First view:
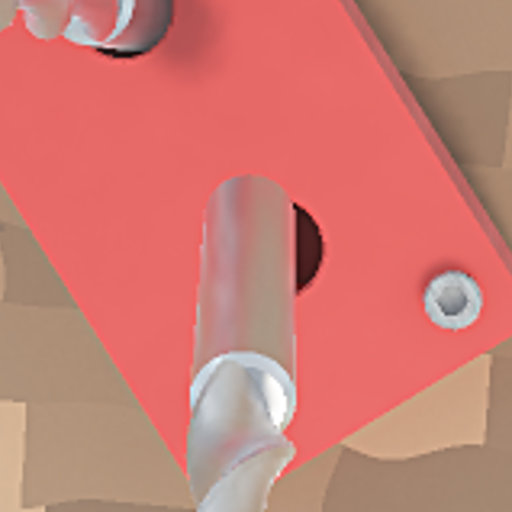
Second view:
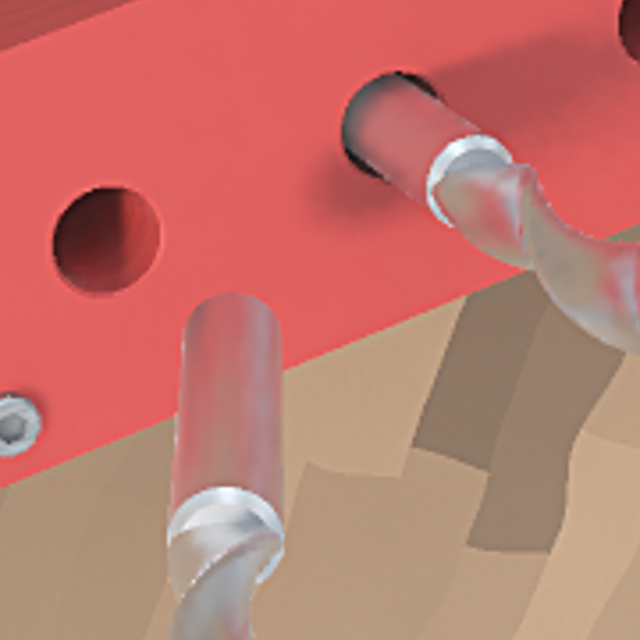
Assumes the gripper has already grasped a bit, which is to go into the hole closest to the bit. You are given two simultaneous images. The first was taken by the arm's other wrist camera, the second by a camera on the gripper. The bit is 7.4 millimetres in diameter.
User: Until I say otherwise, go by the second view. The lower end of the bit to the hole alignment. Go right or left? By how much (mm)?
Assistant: Left, 4 mm

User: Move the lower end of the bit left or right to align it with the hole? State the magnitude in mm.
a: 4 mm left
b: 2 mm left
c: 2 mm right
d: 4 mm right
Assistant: a

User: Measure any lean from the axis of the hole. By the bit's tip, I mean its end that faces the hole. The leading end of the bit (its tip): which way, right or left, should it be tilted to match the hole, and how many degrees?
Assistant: Left, 20.5°

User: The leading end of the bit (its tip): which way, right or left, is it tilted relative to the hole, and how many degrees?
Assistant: Right, 20.5°

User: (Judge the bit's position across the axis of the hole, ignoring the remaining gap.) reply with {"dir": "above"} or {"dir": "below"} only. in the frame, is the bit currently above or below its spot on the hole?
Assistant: {"dir": "below"}

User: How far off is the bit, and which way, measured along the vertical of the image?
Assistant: 1 mm toward the bottom

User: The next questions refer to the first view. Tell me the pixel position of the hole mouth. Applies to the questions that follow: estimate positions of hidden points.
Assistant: (273, 248)

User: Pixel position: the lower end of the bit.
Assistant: (249, 213)

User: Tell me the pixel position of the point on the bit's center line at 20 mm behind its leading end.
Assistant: (246, 311)

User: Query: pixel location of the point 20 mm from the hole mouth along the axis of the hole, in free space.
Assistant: (244, 261)

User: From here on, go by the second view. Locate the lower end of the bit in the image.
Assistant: (232, 335)

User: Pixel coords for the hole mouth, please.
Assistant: (108, 241)

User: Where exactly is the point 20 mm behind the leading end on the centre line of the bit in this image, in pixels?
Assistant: (229, 443)

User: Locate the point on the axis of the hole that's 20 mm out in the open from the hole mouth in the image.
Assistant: (189, 326)

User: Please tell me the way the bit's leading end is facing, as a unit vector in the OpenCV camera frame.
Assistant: [0.01, -0.42, 0.91]

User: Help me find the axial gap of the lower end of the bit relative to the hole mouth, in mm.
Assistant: 19 mm

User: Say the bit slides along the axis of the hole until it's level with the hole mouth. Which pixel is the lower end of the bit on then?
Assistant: (152, 253)

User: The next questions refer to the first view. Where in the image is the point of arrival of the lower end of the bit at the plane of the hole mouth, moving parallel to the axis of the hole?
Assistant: (276, 204)
